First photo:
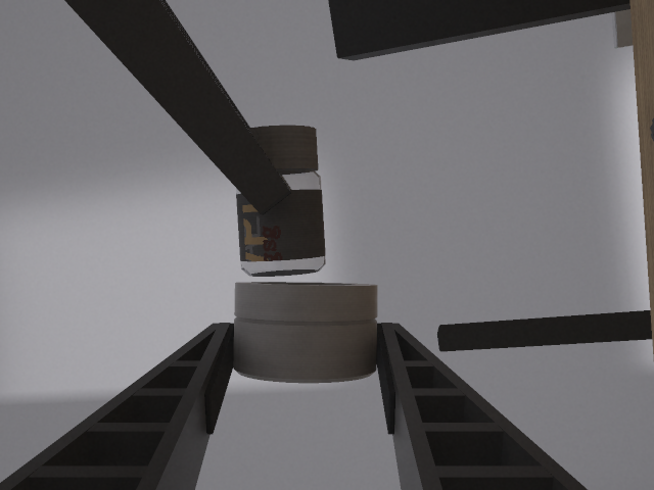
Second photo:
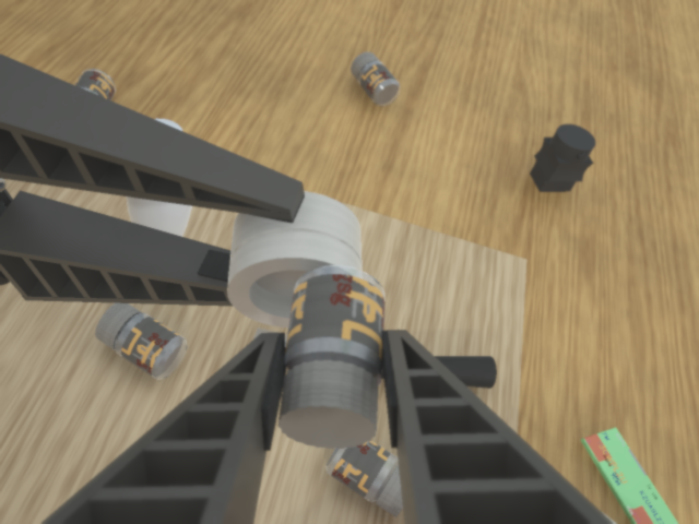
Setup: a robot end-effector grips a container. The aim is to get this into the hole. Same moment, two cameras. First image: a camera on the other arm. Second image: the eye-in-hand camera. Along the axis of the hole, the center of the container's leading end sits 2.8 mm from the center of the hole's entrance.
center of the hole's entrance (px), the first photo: (306, 283)
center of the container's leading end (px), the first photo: (284, 272)
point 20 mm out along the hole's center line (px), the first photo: (307, 211)
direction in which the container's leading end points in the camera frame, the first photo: [0.06, 1.00, 0.04]
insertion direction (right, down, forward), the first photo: [-0.02, 1.00, -0.04]
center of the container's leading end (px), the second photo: (340, 288)
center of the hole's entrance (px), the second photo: (295, 295)
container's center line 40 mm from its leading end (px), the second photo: (327, 421)
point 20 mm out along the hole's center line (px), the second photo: (293, 358)
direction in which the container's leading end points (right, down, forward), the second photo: [0.07, -0.79, 0.62]
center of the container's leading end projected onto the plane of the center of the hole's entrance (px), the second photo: (340, 280)
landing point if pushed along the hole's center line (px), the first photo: (283, 282)

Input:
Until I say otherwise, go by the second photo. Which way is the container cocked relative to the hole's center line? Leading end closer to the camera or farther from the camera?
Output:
farther

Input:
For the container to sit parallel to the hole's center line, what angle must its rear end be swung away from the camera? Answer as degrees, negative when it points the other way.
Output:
4

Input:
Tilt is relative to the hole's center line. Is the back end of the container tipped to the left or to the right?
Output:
left

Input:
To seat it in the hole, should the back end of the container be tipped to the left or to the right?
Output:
right

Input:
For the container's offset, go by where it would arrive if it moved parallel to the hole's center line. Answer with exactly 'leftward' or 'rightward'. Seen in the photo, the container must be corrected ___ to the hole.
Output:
leftward

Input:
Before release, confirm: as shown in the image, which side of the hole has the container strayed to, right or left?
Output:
Right

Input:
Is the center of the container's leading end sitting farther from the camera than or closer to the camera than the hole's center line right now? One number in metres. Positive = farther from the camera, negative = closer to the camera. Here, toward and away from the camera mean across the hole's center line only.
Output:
-0.0086

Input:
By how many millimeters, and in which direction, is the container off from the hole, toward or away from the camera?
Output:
8.6 mm toward the camera

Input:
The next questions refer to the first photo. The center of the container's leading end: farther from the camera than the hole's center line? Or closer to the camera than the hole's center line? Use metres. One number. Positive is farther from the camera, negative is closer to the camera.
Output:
0.0139

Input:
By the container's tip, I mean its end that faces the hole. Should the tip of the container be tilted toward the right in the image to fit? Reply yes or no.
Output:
no

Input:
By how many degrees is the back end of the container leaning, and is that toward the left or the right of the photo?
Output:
4°, toward the left.
